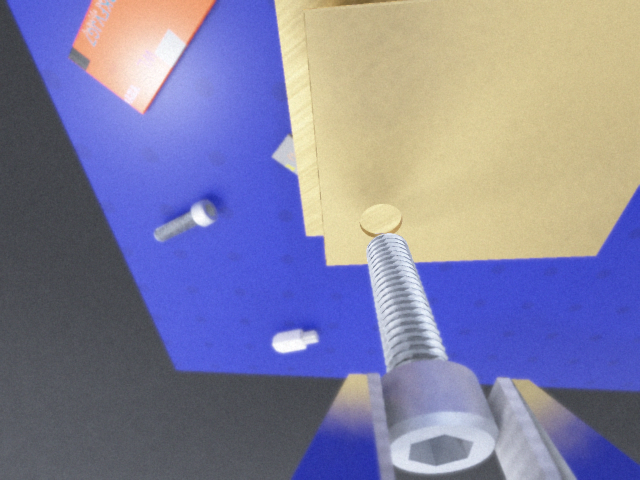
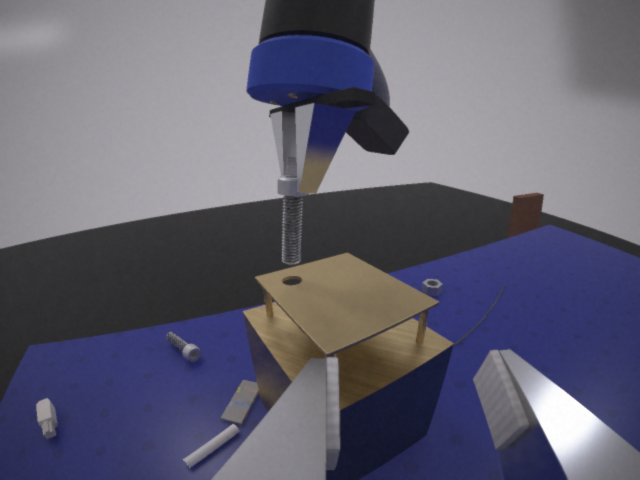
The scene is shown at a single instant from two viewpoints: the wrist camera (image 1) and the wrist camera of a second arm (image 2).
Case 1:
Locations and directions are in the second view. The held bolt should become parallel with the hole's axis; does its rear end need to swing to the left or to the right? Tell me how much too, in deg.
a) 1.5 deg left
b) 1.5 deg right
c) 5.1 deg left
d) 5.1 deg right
c
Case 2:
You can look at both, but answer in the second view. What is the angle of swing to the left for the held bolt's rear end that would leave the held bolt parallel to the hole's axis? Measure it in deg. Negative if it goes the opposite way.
5.1
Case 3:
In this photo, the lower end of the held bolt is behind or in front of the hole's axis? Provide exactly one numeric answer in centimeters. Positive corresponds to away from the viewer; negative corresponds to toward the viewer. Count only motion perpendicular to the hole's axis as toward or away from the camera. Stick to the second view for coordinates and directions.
0.01
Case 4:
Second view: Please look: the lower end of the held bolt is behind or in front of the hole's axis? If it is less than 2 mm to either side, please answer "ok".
ok
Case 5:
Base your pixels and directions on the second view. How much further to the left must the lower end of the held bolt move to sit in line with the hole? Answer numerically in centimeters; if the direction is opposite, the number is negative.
0.04
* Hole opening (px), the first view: [381, 221]
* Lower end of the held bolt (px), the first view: [386, 249]
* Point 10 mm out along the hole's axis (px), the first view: [384, 242]
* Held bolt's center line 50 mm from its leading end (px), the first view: [435, 434]
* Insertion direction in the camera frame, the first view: [0.03, -0.64, 0.77]
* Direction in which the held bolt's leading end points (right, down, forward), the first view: [0.00, -0.57, 0.82]
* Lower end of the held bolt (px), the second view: [291, 261]
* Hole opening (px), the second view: [292, 280]
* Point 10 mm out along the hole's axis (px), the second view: [290, 266]
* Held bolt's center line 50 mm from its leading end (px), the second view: [293, 181]
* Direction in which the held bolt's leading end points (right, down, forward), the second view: [-0.06, 0.95, 0.32]
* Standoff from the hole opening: 1.36 cm
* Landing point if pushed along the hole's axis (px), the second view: [292, 280]
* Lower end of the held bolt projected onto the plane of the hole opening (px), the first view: [381, 220]
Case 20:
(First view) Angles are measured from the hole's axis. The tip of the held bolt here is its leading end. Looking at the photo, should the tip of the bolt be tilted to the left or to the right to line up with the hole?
To the right.
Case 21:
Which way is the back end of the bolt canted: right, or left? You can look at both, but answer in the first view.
It's canted right.
